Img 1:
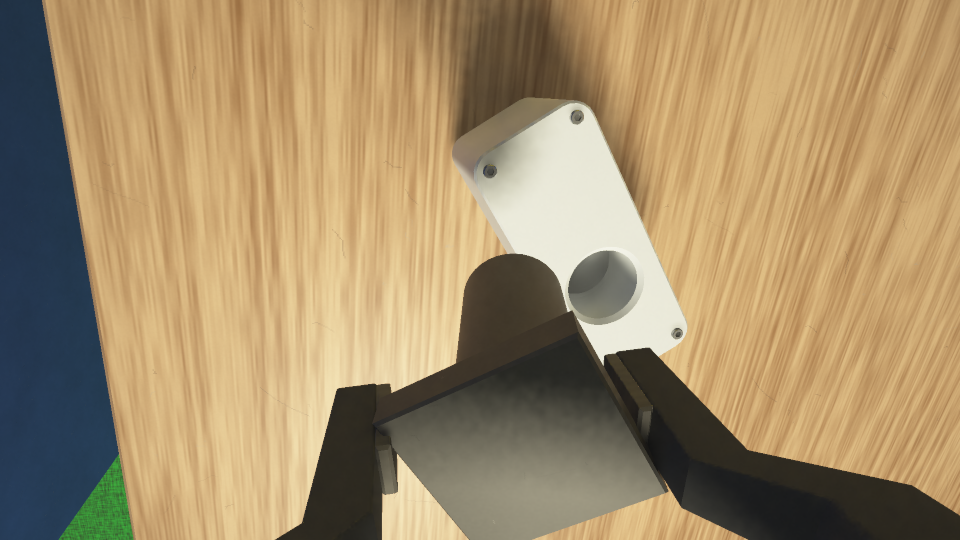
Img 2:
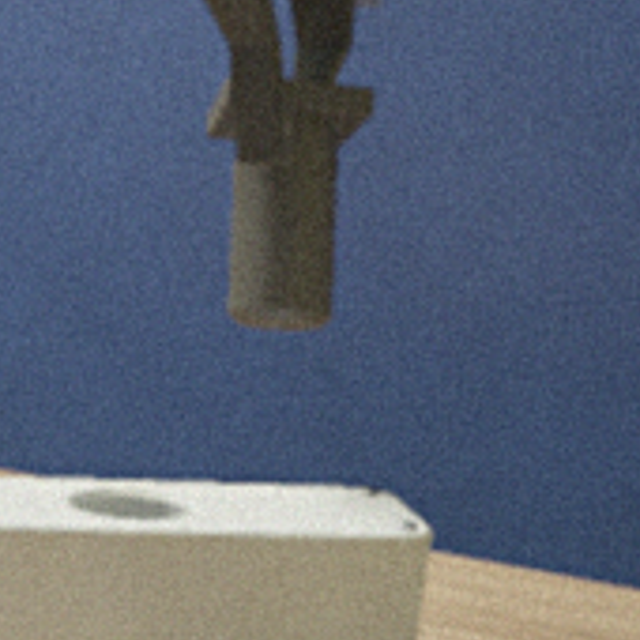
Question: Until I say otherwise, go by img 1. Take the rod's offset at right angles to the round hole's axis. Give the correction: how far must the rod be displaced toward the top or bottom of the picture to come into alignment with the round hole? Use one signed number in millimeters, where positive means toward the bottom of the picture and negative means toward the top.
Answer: +15.0 mm
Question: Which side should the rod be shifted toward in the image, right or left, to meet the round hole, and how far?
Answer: Right, 41.6 mm
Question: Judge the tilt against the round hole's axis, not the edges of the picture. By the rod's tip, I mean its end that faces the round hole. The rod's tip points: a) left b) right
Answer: b
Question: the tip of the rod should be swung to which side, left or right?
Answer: left
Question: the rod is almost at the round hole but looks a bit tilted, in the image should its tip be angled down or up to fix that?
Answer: its tip should be angled down.
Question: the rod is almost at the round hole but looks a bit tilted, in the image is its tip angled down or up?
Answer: its tip is angled up.
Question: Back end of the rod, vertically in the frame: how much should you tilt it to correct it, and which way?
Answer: 5°, up
